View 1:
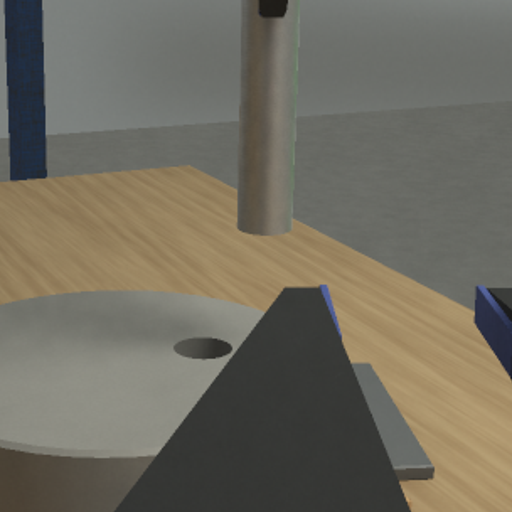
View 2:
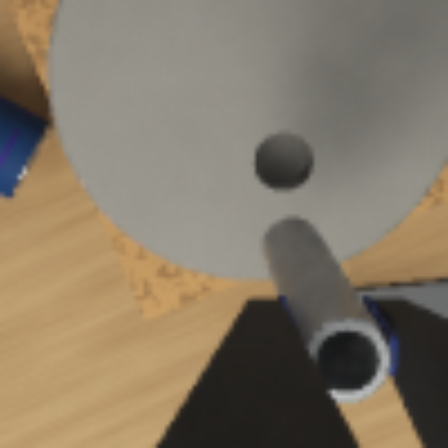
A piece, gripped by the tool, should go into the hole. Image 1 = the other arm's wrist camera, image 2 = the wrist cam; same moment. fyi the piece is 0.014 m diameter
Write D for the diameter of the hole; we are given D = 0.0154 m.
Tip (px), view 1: x=264, y=227
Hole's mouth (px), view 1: x=203, y=348
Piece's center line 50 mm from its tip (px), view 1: x=270, y=28
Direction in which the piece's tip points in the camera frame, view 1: [-0.02, 0.96, 0.29]
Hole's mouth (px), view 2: x=283, y=162
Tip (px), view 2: x=291, y=247
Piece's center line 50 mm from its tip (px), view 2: x=320, y=306
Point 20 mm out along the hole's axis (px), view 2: x=291, y=173
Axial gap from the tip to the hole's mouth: 0.0332 m
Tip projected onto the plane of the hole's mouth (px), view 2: x=278, y=219
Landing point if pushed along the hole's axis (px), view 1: x=260, y=349
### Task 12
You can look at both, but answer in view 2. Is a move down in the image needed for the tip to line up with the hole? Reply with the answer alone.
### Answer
No
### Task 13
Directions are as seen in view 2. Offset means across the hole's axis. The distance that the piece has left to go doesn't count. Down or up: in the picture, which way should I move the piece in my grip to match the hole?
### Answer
up
